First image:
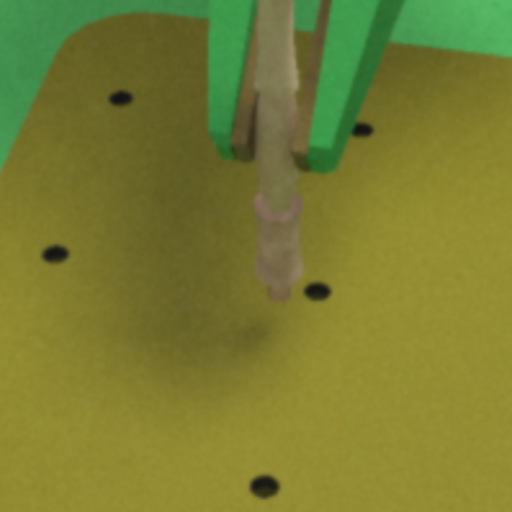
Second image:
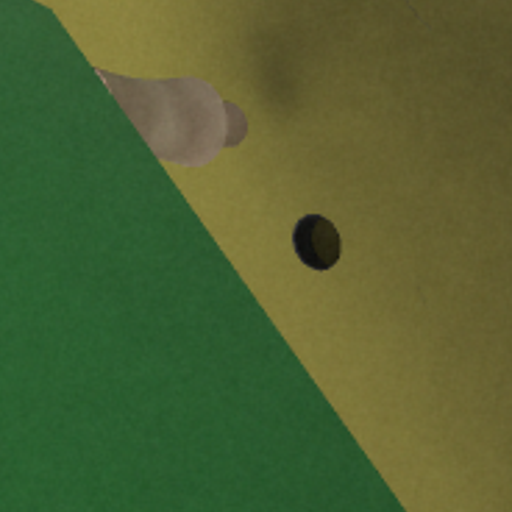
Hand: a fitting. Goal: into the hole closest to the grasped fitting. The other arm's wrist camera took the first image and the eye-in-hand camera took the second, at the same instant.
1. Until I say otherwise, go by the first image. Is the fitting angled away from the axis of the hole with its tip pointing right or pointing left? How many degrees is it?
left, 0.1 degrees
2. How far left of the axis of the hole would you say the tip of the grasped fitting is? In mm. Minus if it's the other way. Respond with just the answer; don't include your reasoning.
6
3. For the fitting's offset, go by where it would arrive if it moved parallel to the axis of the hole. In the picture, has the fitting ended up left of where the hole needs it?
Yes
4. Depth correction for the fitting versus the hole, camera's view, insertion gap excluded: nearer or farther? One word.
farther
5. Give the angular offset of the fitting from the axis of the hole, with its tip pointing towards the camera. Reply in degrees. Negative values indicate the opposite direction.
-1.9
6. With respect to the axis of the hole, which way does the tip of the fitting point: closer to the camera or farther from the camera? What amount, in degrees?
farther, 1.9 degrees
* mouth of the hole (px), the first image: [317, 291]
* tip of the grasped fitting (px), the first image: [279, 294]
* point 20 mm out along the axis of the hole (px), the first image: [318, 194]
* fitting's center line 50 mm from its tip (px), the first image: [276, 25]
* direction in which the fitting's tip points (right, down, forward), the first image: [-0.02, 0.62, 0.78]
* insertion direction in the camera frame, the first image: [-0.02, 0.64, 0.76]
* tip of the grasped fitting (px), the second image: [229, 124]
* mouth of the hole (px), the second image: [316, 242]
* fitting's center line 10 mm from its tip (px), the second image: [152, 118]
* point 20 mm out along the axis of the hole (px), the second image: [168, 248]
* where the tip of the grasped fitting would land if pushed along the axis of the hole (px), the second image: [275, 127]
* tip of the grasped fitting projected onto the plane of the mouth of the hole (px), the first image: [279, 326]
